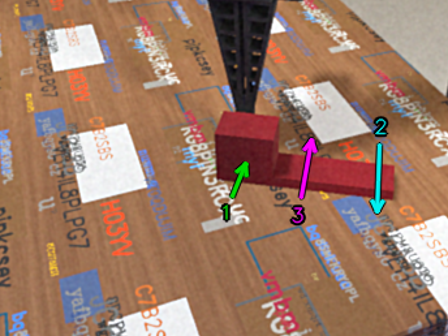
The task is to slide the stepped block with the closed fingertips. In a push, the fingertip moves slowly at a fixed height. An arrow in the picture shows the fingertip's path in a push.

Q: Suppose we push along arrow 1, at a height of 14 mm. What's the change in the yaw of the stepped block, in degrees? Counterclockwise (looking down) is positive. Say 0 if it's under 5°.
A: -9
